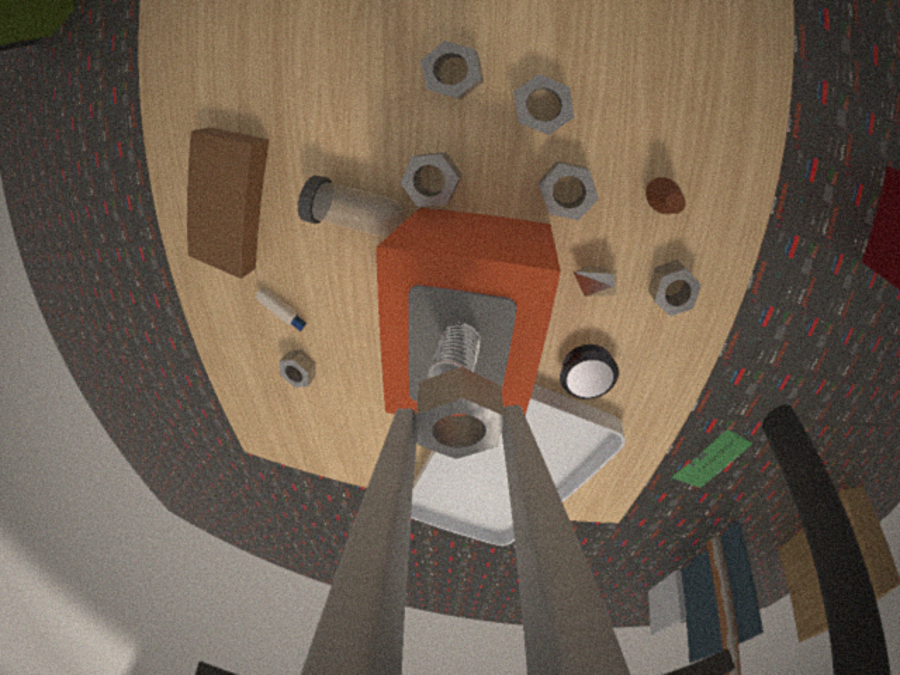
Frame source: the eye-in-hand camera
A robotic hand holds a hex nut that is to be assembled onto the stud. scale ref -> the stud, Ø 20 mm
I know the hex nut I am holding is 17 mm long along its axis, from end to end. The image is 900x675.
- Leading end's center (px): [458, 399]
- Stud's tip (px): [449, 379]
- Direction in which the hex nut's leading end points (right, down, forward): [0.00, -0.60, 0.80]
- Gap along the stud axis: 12.5 mm
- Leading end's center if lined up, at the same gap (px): [443, 398]
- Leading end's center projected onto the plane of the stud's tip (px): [463, 380]
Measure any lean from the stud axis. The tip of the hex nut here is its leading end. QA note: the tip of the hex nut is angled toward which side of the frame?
Left
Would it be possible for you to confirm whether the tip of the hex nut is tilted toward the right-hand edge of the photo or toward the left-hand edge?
It is tilted toward the left-hand edge.
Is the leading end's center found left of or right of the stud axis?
Right
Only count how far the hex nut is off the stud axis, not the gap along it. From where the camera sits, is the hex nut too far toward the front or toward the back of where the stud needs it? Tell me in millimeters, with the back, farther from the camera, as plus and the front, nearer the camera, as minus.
-2.0 mm
